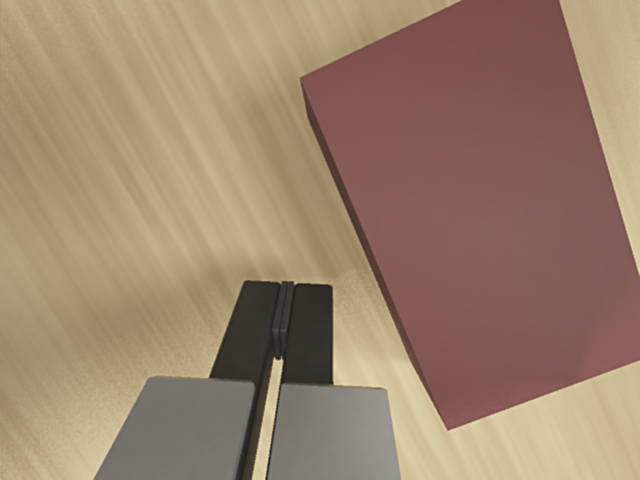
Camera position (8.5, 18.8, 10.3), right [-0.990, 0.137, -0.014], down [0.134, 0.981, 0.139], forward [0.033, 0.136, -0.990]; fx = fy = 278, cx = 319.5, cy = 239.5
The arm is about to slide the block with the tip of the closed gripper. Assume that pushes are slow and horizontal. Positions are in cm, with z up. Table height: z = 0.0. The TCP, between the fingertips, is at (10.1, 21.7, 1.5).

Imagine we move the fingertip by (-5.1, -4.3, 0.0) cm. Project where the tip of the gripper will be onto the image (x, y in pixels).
(432, 137)

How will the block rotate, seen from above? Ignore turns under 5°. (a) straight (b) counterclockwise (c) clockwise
c

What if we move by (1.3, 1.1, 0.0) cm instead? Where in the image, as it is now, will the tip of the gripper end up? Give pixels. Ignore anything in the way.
(255, 333)

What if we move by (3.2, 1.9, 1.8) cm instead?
(176, 396)
